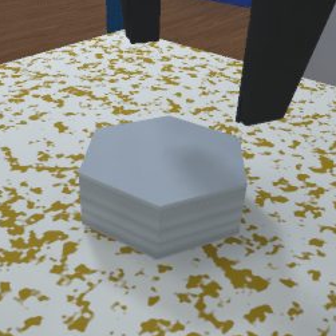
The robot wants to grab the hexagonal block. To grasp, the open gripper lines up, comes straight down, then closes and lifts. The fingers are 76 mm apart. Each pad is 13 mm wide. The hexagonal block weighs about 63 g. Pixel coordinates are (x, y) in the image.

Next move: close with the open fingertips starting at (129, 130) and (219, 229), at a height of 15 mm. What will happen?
It's held firmly, and lifts cleanly.
